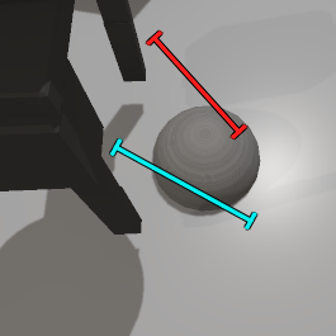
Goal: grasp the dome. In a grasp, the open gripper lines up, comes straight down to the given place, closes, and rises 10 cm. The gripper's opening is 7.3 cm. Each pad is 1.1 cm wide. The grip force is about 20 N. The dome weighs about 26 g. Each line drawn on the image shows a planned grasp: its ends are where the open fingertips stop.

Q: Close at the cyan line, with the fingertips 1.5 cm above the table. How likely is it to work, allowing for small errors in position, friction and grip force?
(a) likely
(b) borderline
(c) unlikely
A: c
